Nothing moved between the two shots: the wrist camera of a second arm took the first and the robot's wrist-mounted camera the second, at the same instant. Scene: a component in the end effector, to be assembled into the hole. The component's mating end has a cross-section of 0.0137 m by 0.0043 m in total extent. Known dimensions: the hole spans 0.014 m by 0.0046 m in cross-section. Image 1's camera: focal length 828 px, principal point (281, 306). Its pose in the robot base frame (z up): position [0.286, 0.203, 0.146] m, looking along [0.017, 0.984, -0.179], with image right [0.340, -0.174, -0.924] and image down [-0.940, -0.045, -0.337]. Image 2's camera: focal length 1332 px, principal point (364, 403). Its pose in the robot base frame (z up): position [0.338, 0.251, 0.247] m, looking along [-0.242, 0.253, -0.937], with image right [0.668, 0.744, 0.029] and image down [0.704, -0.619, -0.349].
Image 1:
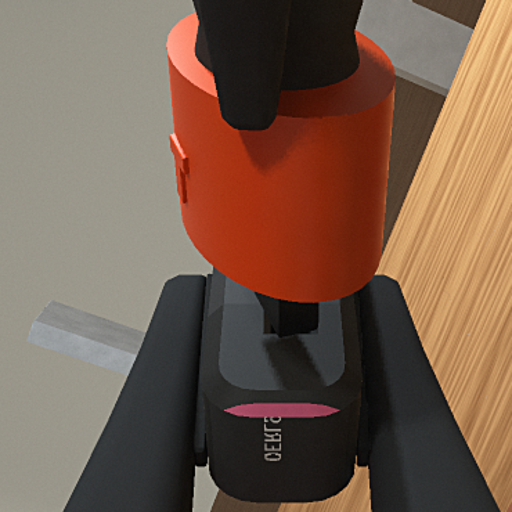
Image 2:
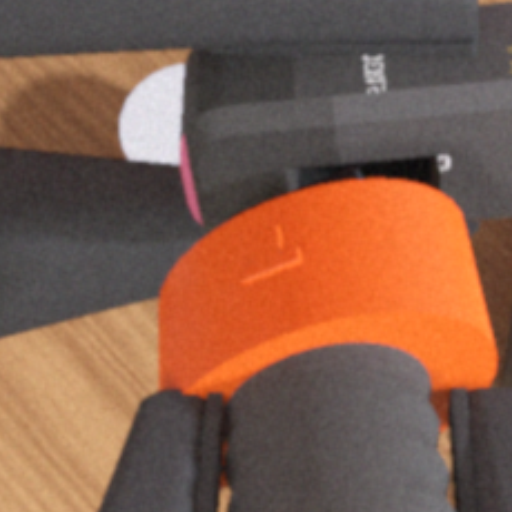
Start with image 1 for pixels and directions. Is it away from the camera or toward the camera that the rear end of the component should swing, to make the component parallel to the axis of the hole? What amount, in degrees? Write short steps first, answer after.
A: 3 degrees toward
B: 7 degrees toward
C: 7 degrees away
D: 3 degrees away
Tip at (277, 299)
20 mm back along its center line: (276, 129)
If it were straight, that would be at (277, 134)
The difference has a component of 5.0 px away from the camera
At about 4.89 px/mm, that's 5.0 / 4.89 = 1.0 mm
Its rear end leans asin(1.0 / 20) = 3° that way, so its tip points toward the camera
So: A
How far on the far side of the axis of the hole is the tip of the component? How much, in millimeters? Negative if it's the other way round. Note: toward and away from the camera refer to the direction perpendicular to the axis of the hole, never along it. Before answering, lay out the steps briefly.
Image 1: tip at (277, 299), hole at (290, 291)
Image 2: tip at (301, 204), hole at (364, 185)
Let g be the gap along the axis, d the offset away from image 1's camera, and s the offset to the right in image 1
s ≈ -1.4 mm
In image 1 it looks -0.9 mm out along the axis: 0.79 g + 0.62 d + 0.01 s = -0.9
In image 2 it looks -6.5 mm across the axis (right is positive): 1.0 d - 0.01 s = -6.5
Solving: g = 4.0 mm, d = -6.5 mm
So: -6.5
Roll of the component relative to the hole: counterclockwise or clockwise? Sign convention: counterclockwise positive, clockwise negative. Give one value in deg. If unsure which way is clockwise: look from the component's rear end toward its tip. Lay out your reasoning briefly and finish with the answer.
Across its tip, its midline runs from (259, 303) to (295, 295)
Matched to the hole, that would run from (258, 299) to (296, 299)
So it's rolled about 19° counterclockwise
So: 19
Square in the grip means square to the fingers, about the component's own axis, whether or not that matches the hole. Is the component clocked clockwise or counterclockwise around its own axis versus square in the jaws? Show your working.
Across its tip, its midline runs from (259, 303) to (295, 295)
Square in the fingers, that would run from (259, 298) to (296, 300)
So it's rolled about 24° counterclockwise
So: counterclockwise
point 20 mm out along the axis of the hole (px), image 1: (291, 139)
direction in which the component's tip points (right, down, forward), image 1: [0.00, 0.81, 0.59]
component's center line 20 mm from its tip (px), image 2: (318, 345)
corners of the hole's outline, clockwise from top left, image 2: (294, 173), (432, 161), (433, 196), (299, 209)
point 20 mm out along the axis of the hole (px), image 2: (377, 321)
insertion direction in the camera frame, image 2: [-0.06, -0.74, 0.67]
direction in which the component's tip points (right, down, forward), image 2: [-0.11, -0.73, 0.67]
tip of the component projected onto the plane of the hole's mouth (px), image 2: (300, 180)
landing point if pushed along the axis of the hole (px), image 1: (277, 326)
